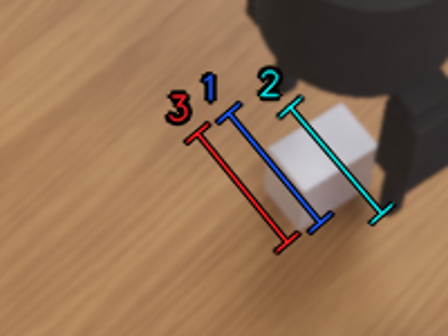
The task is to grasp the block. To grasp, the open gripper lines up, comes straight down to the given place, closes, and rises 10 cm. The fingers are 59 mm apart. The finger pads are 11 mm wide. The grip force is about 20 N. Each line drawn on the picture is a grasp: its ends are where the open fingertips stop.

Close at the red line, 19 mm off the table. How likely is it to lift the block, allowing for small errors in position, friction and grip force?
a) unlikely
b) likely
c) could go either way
a
